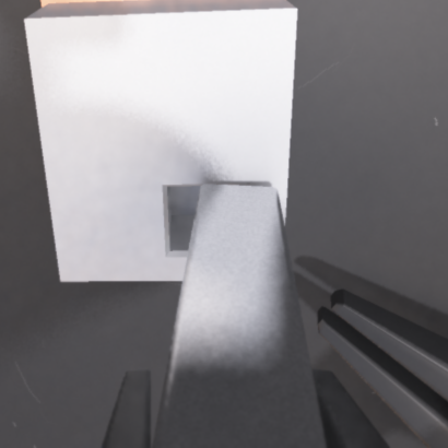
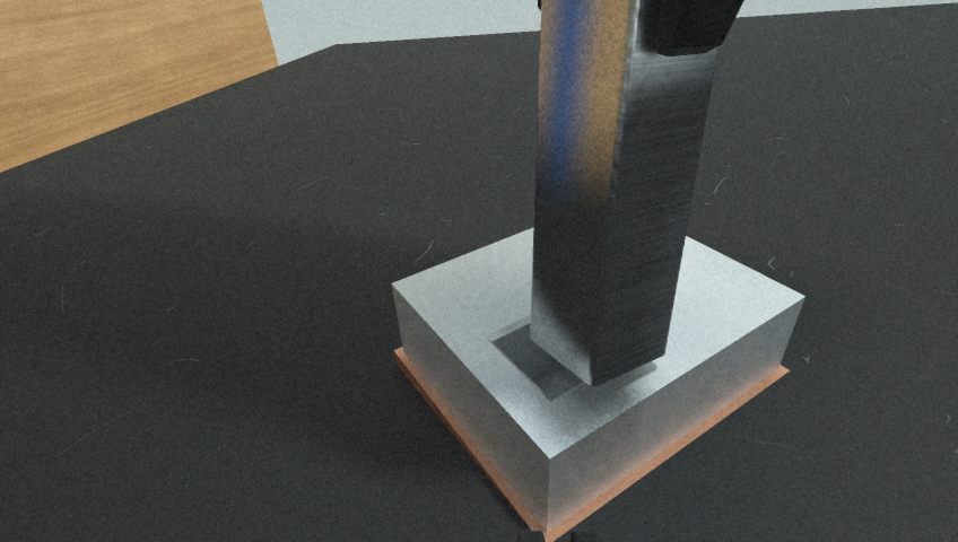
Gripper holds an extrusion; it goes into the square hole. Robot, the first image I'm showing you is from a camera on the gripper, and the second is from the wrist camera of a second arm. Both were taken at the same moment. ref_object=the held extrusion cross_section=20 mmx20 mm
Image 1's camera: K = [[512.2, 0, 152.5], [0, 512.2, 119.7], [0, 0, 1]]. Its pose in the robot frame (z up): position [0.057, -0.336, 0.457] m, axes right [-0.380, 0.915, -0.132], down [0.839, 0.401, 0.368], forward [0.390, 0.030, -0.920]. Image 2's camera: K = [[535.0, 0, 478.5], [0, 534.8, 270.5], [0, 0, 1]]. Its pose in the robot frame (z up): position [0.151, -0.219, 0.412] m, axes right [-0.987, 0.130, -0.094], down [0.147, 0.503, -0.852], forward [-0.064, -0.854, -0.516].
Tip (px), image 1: [237, 221]
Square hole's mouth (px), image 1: [206, 221]
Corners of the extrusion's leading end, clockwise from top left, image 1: [199, 183], [278, 187], [275, 257], [199, 252]
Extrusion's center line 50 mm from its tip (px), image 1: [237, 354]
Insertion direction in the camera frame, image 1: [0.05, -0.37, 0.93]
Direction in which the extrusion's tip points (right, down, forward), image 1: [0.16, -0.26, 0.95]
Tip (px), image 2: [595, 344]
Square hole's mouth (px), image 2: [558, 344]
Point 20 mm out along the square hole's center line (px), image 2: [562, 268]
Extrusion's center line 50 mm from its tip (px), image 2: [622, 87]
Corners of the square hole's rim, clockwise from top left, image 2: [491, 337], [563, 302], [628, 351], [551, 395]
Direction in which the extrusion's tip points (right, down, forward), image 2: [0.01, 0.89, 0.45]
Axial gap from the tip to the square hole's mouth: 4.4 mm
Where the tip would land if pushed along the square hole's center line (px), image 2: [594, 360]
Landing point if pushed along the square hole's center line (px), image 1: [236, 212]

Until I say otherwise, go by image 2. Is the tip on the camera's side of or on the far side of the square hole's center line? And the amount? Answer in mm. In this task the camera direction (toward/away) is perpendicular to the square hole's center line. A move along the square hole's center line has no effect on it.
Camera's side, 3.7 mm

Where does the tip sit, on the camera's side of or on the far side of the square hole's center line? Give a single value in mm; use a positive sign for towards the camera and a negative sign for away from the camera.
3.7

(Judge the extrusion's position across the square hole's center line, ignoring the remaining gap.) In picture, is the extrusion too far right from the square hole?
Yes

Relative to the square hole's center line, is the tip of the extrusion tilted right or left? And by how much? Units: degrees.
Left, 0.4°

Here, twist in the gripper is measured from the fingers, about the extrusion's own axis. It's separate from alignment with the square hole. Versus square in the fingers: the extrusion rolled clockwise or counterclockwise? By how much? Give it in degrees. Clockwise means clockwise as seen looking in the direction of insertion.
Counterclockwise, 0.9°

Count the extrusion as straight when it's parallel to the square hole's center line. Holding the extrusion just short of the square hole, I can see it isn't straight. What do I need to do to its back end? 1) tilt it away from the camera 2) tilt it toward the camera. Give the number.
2

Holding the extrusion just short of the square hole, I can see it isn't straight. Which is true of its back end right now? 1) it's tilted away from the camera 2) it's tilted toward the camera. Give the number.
1

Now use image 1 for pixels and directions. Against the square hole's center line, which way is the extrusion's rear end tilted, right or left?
Left

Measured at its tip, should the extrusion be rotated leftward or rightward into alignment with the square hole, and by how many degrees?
Leftward, 5.2°

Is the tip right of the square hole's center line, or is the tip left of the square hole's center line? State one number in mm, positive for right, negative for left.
8.3

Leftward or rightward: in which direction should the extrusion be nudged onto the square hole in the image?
Leftward

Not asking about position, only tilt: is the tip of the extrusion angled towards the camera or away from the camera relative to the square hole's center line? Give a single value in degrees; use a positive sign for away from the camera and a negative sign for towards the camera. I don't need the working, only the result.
7.0

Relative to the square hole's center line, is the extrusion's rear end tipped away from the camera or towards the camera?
Towards
